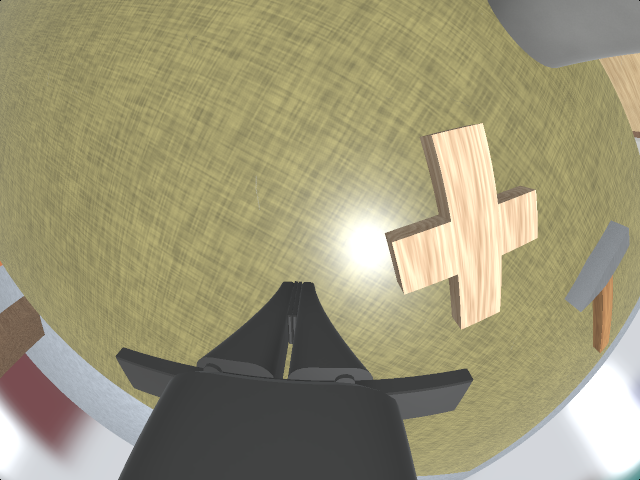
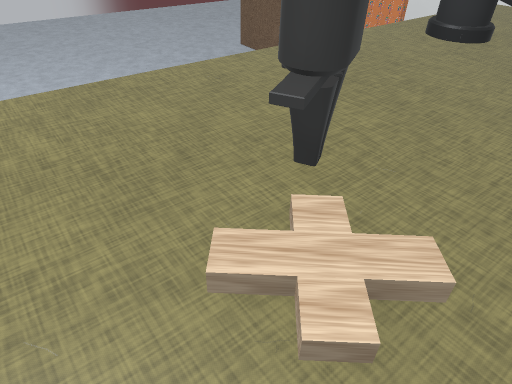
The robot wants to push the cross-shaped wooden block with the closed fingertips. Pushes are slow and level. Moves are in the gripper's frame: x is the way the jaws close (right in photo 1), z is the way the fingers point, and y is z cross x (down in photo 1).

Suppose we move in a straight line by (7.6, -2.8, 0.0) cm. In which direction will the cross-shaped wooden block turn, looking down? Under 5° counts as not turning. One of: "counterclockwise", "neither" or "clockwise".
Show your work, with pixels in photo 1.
The push goes from (298, 294) to (453, 245).
In photo 1, it goes mostly right.
The center of mass is at (472, 235).
The push's line passes through the center of mass.
Pushing right, through the center of mass, slides it with almost no turn.
Answer: neither

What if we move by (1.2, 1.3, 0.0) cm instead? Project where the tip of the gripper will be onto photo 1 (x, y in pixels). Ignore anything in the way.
(321, 316)

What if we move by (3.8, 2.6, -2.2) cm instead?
(374, 362)
